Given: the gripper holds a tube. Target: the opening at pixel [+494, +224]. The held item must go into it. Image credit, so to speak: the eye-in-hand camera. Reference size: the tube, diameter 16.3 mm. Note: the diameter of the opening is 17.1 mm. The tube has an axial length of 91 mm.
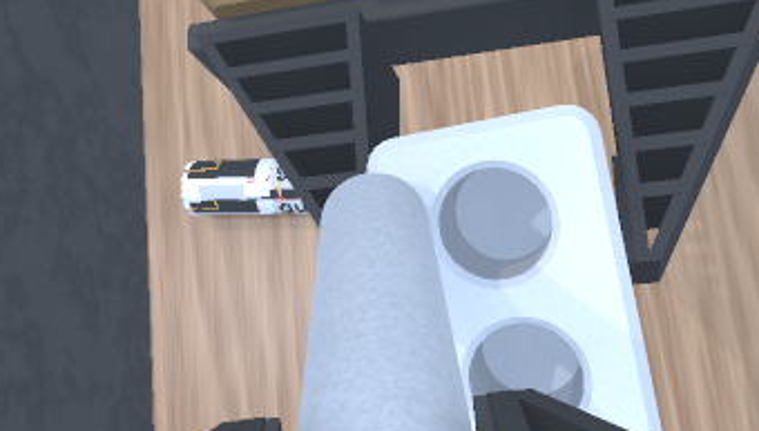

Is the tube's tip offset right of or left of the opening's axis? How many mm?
Left, 17.5 mm
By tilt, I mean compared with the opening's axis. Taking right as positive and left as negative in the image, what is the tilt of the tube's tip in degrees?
-12°
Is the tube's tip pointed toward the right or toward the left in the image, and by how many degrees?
Toward the left, 12°
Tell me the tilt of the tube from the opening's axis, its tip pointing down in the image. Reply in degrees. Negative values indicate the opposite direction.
-15
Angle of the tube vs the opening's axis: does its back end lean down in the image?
Yes
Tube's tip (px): [374, 223]
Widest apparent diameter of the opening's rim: 115 px
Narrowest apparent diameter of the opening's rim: 111 px
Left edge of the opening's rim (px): [437, 223]
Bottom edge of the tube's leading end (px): [374, 273]
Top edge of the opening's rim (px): [494, 167]
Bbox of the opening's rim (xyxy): [437, 168, 552, 281]
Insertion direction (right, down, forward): [0.24, 0.00, 0.97]
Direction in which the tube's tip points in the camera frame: [0.02, -0.26, 0.97]
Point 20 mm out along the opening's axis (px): [482, 240]
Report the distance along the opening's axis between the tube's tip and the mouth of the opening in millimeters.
Can't tell exactly when looking along the axis: roughly 0 to 9 mm. A look from the side would help.
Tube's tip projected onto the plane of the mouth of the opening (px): [380, 220]
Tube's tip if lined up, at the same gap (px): [491, 227]
